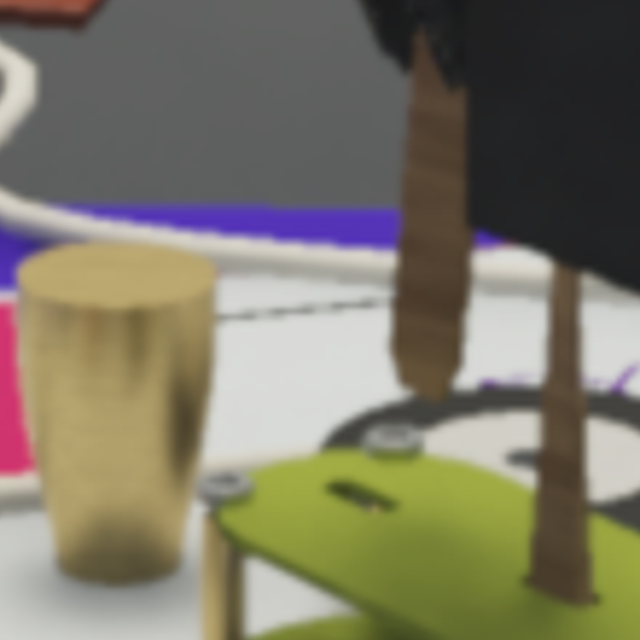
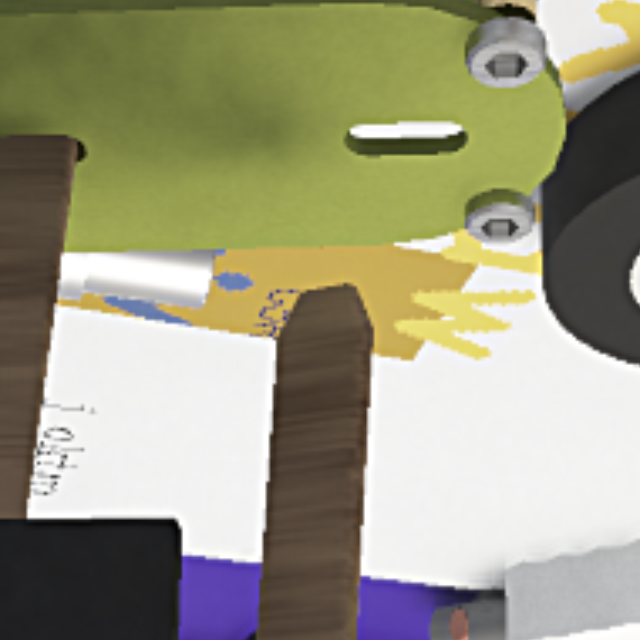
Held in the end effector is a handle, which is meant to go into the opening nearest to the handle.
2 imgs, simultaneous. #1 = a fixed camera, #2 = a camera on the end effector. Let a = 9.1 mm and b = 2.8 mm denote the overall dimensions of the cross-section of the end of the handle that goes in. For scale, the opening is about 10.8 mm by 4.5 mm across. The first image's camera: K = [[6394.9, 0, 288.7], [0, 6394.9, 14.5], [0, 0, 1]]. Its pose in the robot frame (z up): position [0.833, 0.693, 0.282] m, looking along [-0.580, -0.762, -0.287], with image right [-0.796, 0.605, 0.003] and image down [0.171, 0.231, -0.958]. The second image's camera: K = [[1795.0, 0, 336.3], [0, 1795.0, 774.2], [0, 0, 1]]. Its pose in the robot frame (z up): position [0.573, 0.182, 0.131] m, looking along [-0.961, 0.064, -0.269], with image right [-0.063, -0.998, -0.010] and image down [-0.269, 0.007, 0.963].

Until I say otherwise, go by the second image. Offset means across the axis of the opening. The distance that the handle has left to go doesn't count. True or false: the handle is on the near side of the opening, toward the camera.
False
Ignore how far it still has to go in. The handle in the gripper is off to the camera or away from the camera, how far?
Away from the camera, 3.1 mm.
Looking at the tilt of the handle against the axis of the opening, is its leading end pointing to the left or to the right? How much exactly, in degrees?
Right, 3°
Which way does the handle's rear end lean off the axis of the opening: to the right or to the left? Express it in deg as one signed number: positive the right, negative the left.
-3
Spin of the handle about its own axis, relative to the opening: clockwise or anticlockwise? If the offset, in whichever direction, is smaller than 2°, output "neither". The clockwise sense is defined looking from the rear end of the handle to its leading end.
Anticlockwise
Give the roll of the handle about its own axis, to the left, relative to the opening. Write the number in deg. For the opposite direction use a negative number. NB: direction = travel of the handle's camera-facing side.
23
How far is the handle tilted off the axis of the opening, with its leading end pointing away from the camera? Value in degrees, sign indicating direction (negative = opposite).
-3
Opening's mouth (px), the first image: [361, 496]
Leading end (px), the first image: [422, 394]
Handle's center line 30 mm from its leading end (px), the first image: [446, 126]
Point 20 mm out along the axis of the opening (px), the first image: [362, 320]
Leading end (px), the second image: [327, 291]
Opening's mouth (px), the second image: [405, 139]
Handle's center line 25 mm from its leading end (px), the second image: [310, 565]
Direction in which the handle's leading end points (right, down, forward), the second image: [0.06, -0.98, 0.21]
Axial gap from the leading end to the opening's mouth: 13.1 mm
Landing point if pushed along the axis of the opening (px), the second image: [329, 160]
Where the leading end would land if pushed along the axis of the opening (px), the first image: [421, 509]
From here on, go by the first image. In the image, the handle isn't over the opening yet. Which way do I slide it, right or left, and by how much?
Left, 6.4 mm
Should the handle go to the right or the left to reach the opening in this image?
The left
